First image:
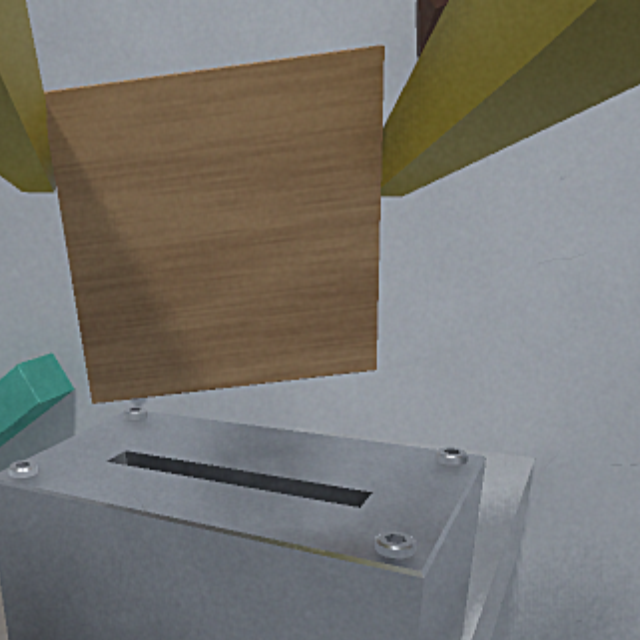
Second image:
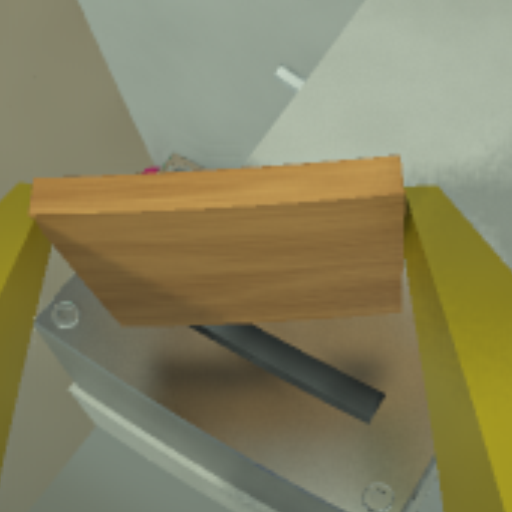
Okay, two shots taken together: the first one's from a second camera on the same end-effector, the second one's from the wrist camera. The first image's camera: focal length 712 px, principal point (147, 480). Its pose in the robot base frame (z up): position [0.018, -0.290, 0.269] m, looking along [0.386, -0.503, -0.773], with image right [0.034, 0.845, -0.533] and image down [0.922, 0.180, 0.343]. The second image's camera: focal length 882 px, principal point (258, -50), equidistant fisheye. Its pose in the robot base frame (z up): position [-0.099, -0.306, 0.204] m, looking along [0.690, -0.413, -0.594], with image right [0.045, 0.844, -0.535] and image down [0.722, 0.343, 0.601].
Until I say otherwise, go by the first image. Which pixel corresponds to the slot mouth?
(228, 475)
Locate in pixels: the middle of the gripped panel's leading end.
(231, 382)
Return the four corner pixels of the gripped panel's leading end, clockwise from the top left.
(94, 393), (367, 360), (376, 370), (92, 404)
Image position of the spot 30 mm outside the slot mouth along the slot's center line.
(227, 316)
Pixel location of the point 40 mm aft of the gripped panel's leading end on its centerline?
(214, 141)
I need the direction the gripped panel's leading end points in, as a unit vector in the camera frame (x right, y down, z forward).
[0.12, 0.89, 0.45]
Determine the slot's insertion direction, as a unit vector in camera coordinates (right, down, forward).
[0.05, 0.93, 0.38]
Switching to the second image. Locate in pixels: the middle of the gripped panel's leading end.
(259, 308)
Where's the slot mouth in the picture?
(261, 348)
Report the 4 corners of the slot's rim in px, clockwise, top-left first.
(164, 274), (386, 394), (368, 424), (144, 300)
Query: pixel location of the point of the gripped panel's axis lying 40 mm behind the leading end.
(222, 218)
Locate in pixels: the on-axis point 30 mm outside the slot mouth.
(250, 286)
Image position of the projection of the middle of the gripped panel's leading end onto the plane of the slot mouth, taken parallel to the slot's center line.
(264, 343)
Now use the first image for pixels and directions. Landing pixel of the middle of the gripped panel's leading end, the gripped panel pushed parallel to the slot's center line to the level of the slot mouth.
(231, 473)
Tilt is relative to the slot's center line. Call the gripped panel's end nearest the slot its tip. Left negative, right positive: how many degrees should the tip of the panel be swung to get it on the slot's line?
-3°
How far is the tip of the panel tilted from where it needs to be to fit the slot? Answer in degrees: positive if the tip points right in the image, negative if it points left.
+3°
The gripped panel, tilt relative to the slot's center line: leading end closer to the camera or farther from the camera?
Farther
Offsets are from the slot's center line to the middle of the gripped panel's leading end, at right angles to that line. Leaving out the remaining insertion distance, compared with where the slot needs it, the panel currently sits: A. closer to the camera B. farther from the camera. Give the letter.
B
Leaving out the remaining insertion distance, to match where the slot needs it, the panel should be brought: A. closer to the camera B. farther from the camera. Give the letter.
A
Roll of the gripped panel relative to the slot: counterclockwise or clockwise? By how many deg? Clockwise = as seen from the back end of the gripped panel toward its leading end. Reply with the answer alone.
Counterclockwise, 33°
